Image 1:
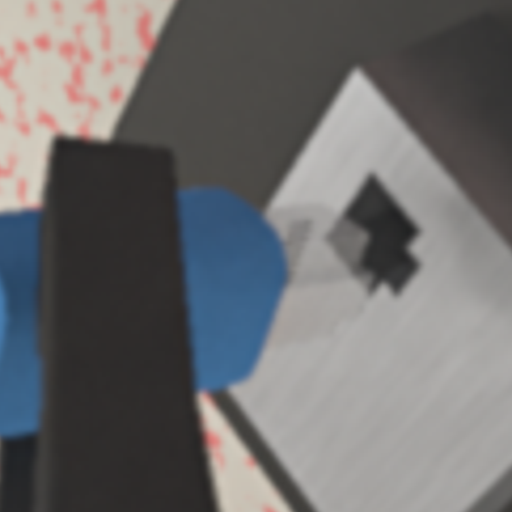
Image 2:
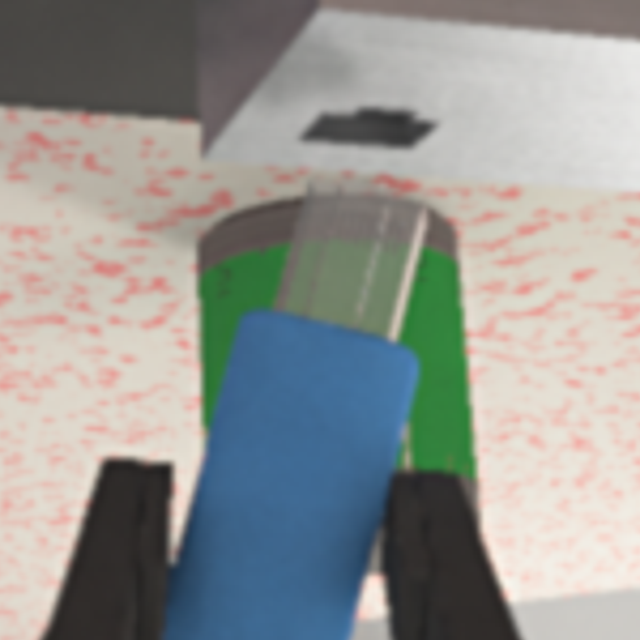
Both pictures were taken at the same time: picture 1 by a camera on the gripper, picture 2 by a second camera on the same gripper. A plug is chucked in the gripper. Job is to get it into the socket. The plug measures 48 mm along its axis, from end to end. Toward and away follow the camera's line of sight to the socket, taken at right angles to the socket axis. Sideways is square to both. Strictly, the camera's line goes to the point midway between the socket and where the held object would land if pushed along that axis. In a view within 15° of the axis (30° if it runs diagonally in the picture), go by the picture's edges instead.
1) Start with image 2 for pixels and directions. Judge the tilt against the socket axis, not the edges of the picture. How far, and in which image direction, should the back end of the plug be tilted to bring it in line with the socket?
18° to the right
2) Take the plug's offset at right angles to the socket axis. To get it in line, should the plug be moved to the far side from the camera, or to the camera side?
To the far side from the camera, 2 mm.
